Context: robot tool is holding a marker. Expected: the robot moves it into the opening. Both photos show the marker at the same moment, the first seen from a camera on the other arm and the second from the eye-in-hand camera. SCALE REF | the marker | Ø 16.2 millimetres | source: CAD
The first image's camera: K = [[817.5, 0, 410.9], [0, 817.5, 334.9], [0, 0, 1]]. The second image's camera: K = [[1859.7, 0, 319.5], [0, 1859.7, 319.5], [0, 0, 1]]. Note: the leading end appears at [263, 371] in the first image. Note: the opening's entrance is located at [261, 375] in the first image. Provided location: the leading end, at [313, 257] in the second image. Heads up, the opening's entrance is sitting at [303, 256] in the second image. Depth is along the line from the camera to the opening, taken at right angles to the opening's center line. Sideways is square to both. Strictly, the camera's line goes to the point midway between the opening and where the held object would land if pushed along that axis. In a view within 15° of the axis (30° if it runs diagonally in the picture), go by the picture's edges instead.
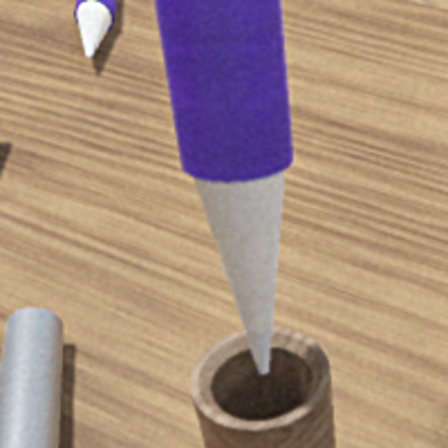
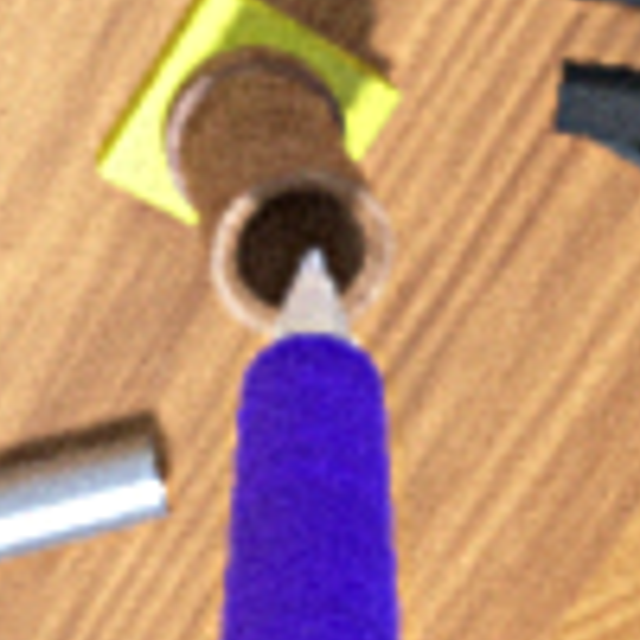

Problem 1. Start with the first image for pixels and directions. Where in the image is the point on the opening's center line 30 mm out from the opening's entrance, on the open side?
[239, 238]
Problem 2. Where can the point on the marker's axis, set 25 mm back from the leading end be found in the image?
[247, 241]
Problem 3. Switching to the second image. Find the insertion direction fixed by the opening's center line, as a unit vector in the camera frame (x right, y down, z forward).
[-0.18, -0.42, 0.89]
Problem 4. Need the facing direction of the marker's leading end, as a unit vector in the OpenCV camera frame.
[0.00, -0.44, 0.90]
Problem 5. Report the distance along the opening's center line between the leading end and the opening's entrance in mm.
2.0 mm
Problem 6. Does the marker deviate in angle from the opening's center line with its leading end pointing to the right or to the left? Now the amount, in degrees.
10 degrees right
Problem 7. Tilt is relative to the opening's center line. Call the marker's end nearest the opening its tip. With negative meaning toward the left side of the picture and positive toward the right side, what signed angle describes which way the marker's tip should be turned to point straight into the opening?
-10°
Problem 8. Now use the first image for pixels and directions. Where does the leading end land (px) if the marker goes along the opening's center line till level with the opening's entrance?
[264, 379]
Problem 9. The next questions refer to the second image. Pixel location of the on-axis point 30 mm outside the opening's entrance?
[347, 357]
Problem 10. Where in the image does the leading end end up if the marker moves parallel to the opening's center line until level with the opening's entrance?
[310, 251]
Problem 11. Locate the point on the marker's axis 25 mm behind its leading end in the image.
[312, 343]
